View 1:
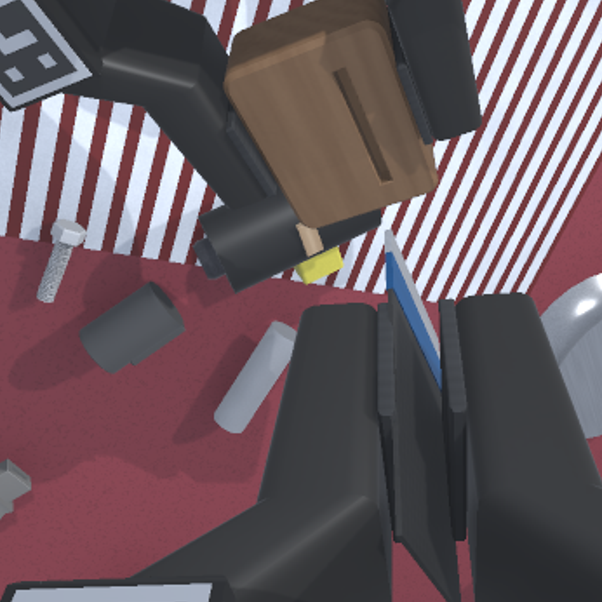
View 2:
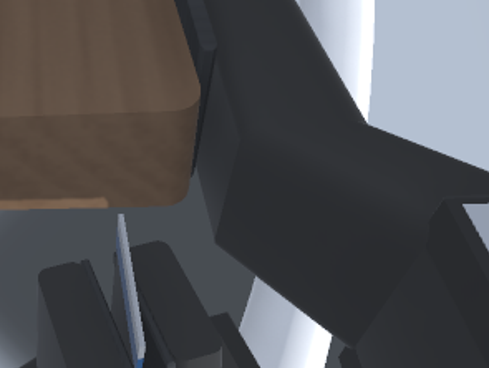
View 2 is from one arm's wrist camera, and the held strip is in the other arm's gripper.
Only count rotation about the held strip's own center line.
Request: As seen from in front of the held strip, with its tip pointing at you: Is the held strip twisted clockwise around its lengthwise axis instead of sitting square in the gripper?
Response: Yes
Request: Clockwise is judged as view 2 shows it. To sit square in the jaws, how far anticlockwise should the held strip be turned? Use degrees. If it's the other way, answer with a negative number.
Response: +14
